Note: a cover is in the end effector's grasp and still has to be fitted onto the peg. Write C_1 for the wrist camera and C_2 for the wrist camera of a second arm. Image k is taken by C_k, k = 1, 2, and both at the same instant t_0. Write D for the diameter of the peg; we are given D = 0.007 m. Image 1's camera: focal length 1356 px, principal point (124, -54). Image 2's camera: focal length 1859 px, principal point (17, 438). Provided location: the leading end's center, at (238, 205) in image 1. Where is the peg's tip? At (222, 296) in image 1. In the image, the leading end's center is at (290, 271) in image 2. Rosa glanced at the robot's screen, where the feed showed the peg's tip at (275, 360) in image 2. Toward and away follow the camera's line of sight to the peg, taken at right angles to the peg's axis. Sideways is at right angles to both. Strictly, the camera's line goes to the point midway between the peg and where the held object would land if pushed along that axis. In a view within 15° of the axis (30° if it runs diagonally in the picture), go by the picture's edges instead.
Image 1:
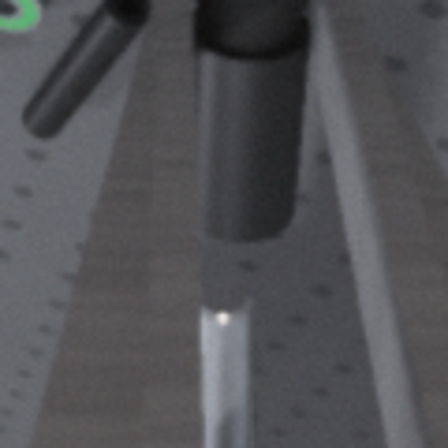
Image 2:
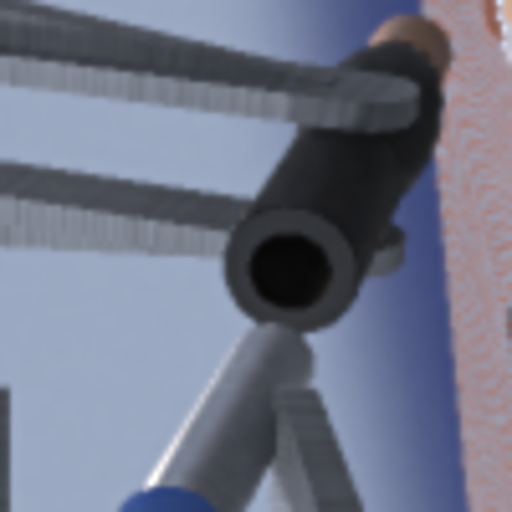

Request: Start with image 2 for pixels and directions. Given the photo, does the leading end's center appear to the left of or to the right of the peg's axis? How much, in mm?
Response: 2.7 mm left

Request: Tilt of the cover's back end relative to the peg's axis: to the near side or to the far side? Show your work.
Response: Leading end at (290, 271)
50 mm back along its center line: (382, 105)
If it were straight, that would be at (381, 123)
The difference has a component of 15.7 px to the near side
At about 8.84 px/mm, that's 15.7 / 8.84 = 1.8 mm
Its back end leans asin(1.8 / 50) = 2° that way, so its leading end points to the far side
Answer: Near side
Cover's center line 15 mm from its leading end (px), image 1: (245, 97)
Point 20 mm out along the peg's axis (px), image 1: (222, 165)
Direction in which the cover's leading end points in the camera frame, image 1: [0.00, 0.85, 0.52]
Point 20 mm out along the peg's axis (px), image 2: (321, 278)
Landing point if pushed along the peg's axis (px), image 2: (249, 337)
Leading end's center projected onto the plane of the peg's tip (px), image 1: (238, 310)

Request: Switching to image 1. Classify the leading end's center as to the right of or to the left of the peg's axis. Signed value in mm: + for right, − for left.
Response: 1.8

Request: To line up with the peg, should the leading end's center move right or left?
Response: Left

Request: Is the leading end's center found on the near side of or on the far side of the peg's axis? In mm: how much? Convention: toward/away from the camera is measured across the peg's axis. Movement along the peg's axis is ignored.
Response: 2.1 mm to the near side

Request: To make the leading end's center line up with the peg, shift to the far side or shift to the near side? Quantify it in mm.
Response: 2.1 mm to the far side

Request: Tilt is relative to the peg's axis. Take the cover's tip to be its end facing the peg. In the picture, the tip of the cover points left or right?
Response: left

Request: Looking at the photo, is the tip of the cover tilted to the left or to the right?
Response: To the left.
